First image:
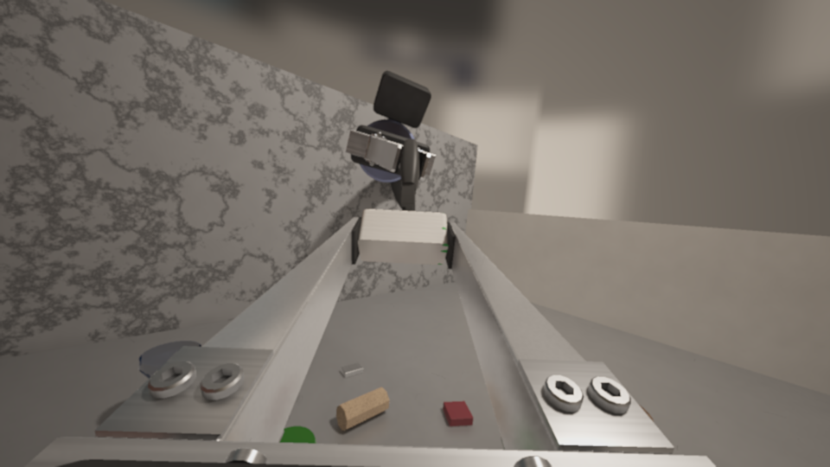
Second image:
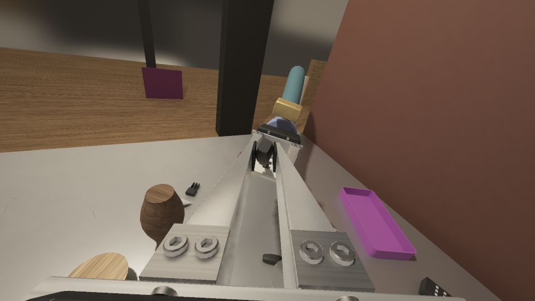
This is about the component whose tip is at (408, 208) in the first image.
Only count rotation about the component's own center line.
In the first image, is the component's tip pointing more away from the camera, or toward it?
toward
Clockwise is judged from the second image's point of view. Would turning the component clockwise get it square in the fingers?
no
